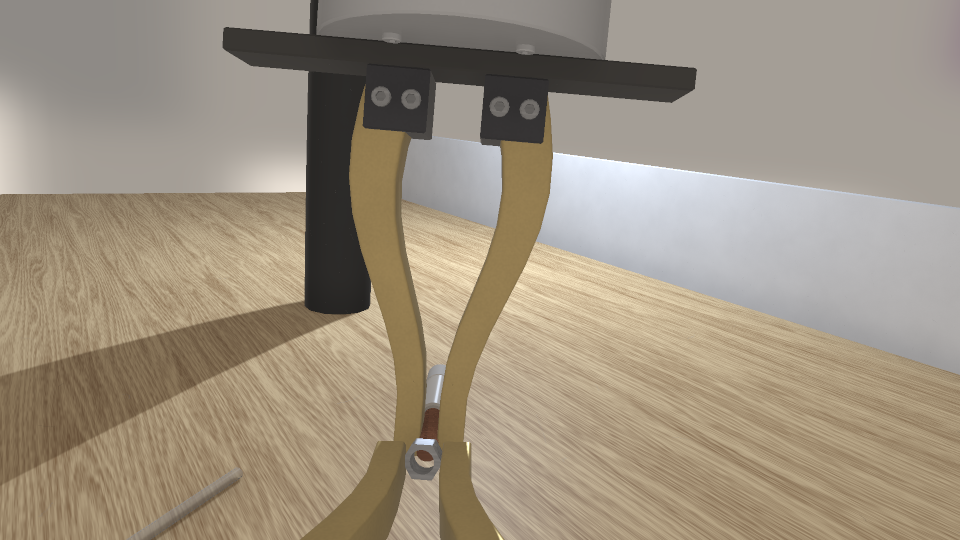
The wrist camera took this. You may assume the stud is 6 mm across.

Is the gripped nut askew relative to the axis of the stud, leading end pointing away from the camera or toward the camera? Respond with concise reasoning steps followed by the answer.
Leading end at [426, 455]
10 mm back along its center line: [417, 468]
If it were straight, that would be at [422, 475]
The difference has a component of 4.9 px toward the camera
At about 3.46 px/mm, that's 4.9 / 3.46 = 1.4 mm
Its rear end leans asin(1.4 / 10) = 8° that way, so its leading end points away from the camera
Final answer: Away
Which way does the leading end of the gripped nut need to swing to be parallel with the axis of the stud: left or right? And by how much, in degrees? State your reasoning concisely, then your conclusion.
Leading end at [426, 455]
10 mm back along its center line: [417, 468]
If it were straight, that would be at [422, 475]
The difference has a component of 6.4 px left
At about 3.85 px/mm, that's 6.4 / 3.85 = 1.7 mm
Its rear end leans asin(1.7 / 10) = 10° that way, so its leading end points right
Final answer: Left, 10°
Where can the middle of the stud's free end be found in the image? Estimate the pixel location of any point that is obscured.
[426, 452]
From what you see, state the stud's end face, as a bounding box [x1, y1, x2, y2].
[416, 443, 436, 462]
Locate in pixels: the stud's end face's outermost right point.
[437, 454]
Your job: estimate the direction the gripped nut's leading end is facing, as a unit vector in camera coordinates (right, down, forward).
[0.15, -0.07, 0.99]
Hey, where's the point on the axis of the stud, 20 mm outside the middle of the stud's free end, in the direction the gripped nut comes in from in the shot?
[419, 493]
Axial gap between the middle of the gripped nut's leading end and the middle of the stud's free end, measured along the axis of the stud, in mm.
1.3 mm
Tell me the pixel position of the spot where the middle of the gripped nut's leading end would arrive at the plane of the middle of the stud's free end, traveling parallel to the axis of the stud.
[426, 453]
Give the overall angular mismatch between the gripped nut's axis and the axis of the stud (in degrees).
13°
